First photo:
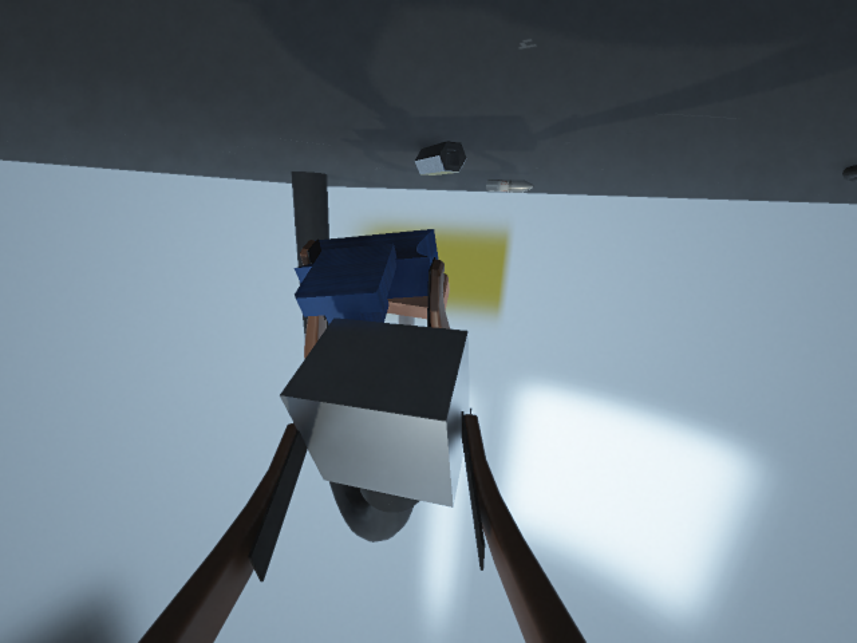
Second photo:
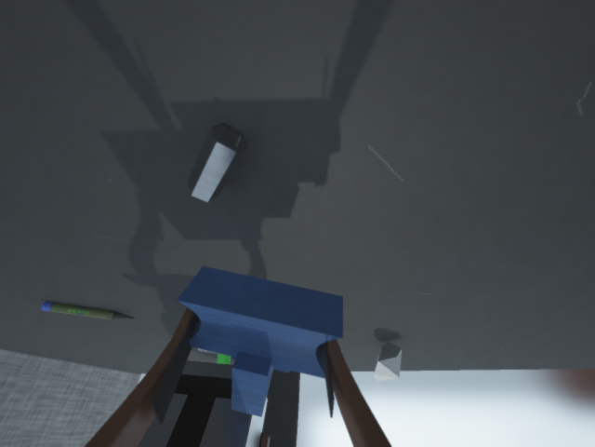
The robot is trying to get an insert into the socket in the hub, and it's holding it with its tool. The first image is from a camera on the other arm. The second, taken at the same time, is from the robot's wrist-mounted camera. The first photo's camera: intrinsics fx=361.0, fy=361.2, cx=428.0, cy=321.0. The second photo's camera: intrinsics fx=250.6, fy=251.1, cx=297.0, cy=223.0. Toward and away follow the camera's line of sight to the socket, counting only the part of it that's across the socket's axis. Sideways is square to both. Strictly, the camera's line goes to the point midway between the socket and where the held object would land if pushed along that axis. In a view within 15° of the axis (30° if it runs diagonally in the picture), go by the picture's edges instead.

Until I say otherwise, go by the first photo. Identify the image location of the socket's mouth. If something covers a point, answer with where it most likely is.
x=413, y=371
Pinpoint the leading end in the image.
x=347, y=327
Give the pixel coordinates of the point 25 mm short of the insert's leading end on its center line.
x=362, y=288
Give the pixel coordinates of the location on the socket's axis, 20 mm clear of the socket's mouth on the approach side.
x=427, y=335
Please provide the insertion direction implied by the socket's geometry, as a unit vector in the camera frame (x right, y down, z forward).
[-0.24, 0.62, -0.74]
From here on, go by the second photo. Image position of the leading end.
x=256, y=379
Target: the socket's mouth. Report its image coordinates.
x=195, y=411
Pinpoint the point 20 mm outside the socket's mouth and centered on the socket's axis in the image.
x=185, y=388
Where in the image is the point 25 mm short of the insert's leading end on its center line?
x=260, y=347
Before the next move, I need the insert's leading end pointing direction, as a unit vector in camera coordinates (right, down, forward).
[-0.14, 0.86, 0.50]
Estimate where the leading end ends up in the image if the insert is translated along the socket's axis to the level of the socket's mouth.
x=257, y=383
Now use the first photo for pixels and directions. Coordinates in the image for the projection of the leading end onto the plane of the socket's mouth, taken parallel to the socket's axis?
x=342, y=335
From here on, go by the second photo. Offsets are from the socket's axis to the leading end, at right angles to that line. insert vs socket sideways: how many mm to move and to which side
28.4 mm, left
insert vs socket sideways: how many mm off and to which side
28.4 mm, right
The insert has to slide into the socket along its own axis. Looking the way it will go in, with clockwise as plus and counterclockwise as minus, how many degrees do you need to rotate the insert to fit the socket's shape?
-3.5°
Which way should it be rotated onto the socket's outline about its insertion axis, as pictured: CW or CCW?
CCW
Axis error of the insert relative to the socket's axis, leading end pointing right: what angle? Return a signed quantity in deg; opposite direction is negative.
-7.6
